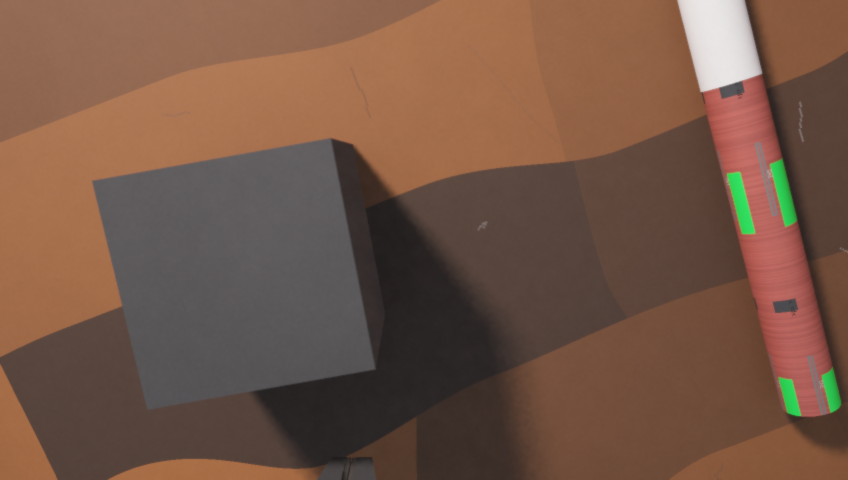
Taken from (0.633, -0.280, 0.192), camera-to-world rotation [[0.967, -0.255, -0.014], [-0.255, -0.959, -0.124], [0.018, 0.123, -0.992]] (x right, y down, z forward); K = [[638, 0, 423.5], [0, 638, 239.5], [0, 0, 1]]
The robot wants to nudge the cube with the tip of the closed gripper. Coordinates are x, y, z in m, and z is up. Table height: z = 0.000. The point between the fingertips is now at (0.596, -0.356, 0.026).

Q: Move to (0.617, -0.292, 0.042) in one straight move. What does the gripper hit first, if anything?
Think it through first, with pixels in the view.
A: Path of the gripper's tip: (352, 467) to (359, 230)
Height above the table: 0.026 m to 0.042 m
After 0.031 m, a finger hits the cube at (312, 379).
Answer: The cube

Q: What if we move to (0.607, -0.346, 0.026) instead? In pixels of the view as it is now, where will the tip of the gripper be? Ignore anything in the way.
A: (382, 424)

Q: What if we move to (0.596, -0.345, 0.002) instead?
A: (350, 397)
